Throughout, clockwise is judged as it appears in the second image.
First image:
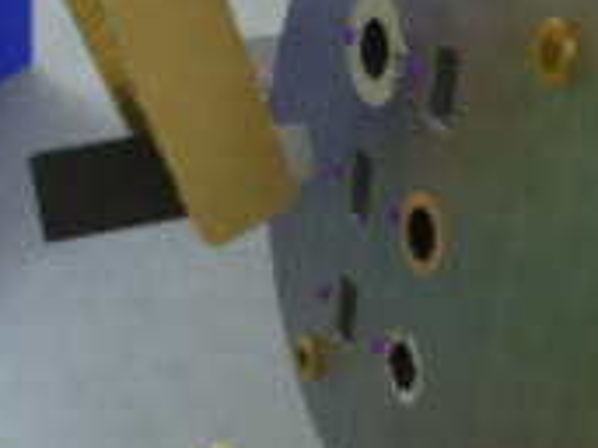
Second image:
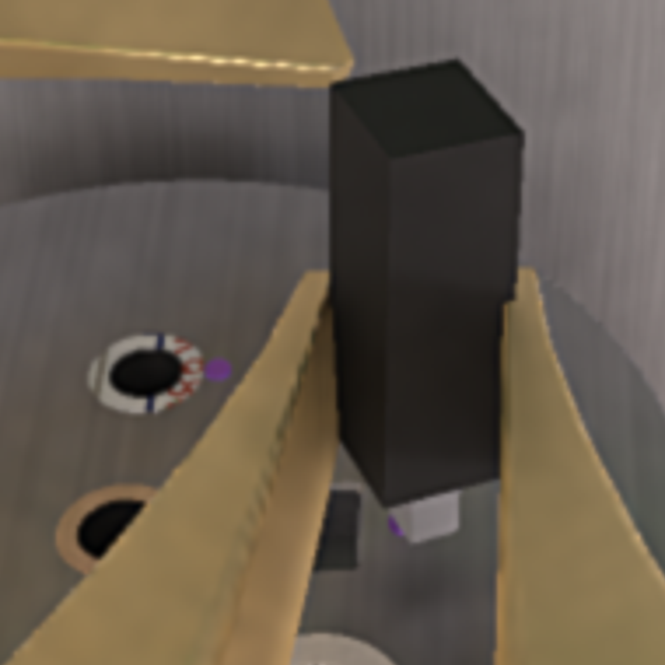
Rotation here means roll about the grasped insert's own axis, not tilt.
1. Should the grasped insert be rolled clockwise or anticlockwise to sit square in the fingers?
clockwise
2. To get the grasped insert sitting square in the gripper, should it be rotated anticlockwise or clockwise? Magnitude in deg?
24.8° clockwise
